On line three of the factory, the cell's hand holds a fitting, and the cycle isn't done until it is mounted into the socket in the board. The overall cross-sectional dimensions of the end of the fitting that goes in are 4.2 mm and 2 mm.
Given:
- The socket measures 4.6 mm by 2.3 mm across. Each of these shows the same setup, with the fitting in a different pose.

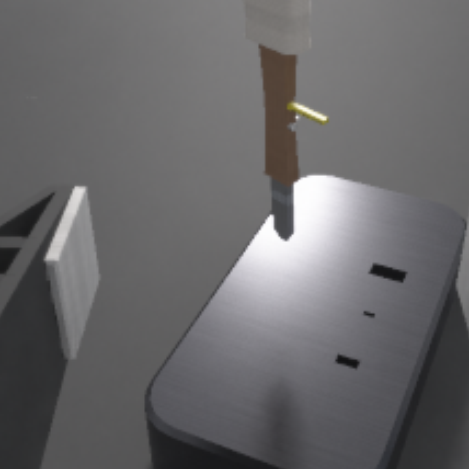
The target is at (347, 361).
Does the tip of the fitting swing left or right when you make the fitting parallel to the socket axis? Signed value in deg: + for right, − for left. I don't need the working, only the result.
-2
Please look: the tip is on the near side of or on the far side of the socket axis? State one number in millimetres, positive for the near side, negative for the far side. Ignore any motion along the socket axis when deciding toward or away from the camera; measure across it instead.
-16.9
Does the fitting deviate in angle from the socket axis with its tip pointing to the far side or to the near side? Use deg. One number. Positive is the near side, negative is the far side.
-1

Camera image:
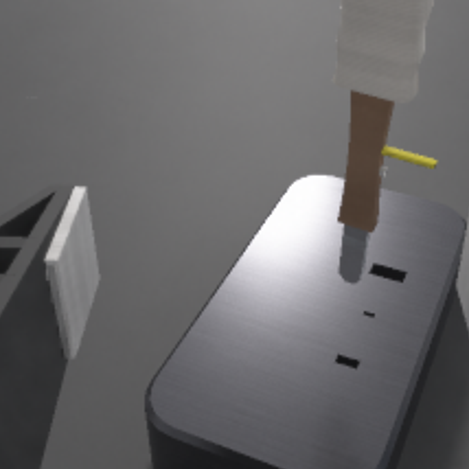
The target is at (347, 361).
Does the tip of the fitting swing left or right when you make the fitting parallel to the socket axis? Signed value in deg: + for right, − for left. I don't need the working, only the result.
1
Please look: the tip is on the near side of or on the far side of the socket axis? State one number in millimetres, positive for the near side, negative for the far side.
-3.6
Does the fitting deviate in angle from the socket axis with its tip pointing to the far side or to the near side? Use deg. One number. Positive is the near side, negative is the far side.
-5
